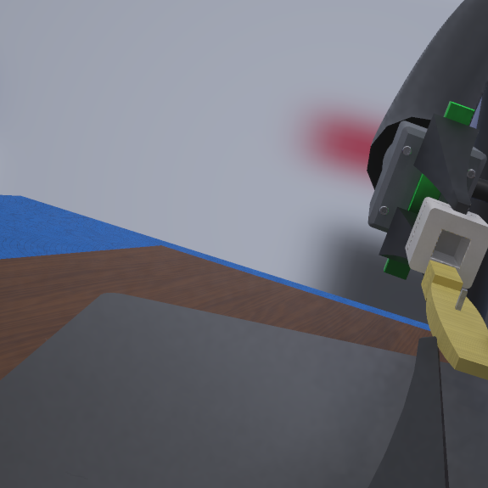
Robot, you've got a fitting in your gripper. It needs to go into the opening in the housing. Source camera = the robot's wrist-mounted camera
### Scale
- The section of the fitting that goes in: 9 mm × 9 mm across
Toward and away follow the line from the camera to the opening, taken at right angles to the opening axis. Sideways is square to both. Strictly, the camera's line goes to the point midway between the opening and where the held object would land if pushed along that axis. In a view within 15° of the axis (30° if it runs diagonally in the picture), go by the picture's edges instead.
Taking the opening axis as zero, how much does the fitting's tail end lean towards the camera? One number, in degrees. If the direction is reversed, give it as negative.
0.0
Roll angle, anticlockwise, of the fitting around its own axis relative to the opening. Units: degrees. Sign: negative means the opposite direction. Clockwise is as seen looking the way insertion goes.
2.4
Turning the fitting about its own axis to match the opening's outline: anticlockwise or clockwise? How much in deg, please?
clockwise, 2.4°
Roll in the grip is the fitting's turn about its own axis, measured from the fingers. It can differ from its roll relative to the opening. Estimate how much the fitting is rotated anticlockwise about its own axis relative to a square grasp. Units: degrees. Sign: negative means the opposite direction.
-26.2
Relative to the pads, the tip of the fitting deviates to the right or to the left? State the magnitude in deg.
left, 5.4°
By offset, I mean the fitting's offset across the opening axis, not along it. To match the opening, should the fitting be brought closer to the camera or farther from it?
Closer
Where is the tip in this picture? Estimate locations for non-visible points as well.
(437, 275)
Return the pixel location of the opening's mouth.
(451, 248)
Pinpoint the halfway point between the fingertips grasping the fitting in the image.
(463, 341)
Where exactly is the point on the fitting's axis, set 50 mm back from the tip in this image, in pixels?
(460, 333)
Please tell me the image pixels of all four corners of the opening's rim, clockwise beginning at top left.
(442, 229), (471, 240), (459, 267), (431, 257)
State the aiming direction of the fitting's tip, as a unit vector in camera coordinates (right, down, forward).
[0.06, -0.18, 0.98]
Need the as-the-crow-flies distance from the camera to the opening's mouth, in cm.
19.5 cm
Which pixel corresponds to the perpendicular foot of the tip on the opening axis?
(452, 250)
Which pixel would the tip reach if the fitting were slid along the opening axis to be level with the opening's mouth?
(437, 273)
